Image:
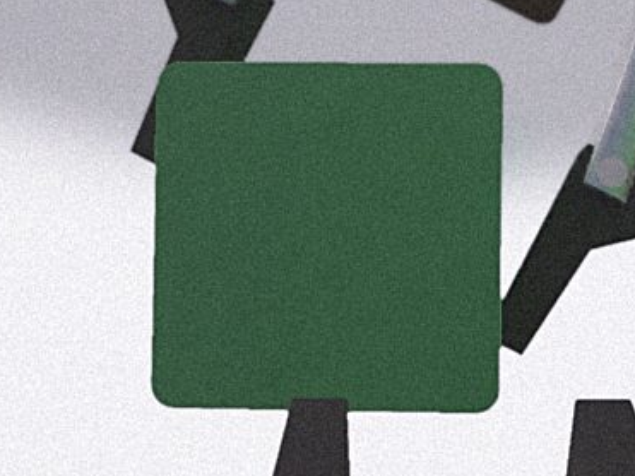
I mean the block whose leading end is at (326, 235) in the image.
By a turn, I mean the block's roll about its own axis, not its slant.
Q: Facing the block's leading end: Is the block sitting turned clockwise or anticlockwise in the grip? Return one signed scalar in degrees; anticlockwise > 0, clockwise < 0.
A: 27

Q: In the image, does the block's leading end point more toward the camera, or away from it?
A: toward
